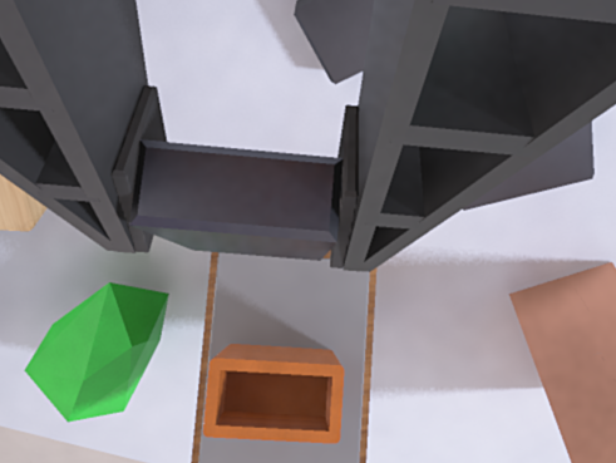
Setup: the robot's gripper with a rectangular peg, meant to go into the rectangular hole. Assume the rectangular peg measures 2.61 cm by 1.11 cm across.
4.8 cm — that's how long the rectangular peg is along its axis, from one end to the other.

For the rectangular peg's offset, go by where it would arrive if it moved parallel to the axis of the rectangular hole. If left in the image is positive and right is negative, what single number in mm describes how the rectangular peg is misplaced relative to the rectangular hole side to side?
+2.7 mm

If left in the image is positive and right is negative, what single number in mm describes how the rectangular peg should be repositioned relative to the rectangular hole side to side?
-2.7 mm

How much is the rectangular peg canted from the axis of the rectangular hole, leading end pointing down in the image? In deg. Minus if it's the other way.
0

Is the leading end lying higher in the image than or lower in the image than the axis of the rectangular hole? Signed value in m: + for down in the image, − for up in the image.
-0.0400

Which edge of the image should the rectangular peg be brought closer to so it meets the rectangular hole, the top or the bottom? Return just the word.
bottom
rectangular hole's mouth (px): (274, 400)
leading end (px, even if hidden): (260, 229)
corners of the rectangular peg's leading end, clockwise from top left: (205, 204), (318, 214), (314, 254), (200, 245)
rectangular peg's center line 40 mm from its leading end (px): (243, 199)
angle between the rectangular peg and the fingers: 29 degrees
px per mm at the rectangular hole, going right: 4.0

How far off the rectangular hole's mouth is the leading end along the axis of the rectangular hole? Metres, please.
Can't tell exactly when looking along the axis: about 0.0170 to 0.0330 m. A side view would settle it.
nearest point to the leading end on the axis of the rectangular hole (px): (269, 429)
